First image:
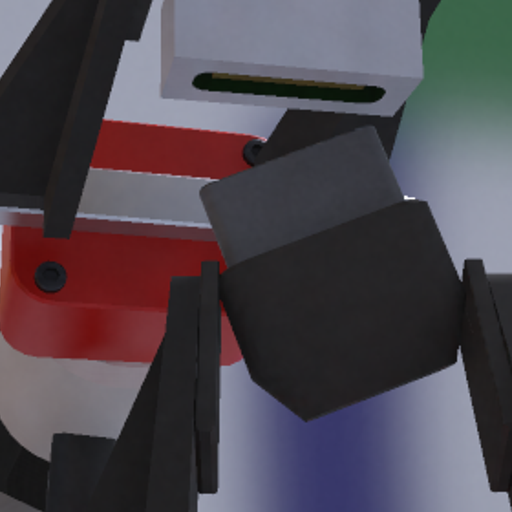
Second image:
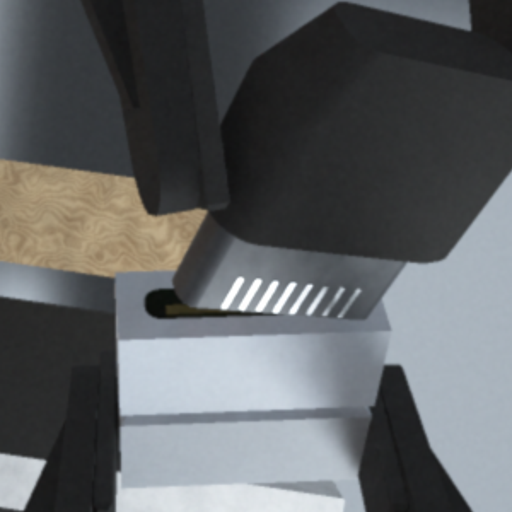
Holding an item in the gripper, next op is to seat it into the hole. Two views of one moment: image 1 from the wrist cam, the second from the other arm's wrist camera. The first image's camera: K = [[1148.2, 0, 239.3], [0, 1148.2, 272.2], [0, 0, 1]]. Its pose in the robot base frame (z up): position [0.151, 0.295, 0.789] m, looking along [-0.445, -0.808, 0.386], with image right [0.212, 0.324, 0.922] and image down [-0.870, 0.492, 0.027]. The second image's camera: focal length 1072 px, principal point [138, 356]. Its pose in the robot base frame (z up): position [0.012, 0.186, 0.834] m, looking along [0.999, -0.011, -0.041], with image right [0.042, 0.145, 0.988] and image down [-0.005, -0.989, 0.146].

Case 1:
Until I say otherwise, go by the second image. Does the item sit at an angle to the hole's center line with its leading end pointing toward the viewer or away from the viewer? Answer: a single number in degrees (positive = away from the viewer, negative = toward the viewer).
-4
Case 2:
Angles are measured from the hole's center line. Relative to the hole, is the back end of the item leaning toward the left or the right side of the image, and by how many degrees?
Toward the right side, 21 degrees
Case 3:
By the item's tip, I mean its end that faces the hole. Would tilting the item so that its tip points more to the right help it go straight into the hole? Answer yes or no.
yes
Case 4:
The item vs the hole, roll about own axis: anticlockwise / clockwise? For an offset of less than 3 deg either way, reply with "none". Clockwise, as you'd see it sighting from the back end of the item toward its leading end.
anticlockwise
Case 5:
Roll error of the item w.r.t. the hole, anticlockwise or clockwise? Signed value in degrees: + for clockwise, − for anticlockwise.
-13
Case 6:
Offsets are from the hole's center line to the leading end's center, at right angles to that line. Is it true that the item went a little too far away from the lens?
No
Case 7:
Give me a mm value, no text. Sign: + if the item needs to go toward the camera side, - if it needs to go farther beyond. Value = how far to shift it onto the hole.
-6
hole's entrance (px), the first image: [289, 88]
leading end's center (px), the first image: [286, 159]
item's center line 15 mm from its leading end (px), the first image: [338, 288]
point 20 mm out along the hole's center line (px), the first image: [294, 274]
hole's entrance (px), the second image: [249, 300]
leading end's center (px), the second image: [272, 299]
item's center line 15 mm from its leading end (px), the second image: [355, 167]
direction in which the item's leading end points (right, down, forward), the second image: [-0.36, 0.66, 0.66]
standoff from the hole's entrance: 5 mm
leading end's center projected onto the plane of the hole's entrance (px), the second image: [267, 343]
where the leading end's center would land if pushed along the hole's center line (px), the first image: [285, 112]
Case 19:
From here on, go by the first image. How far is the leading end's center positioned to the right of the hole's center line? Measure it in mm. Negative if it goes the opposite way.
-1
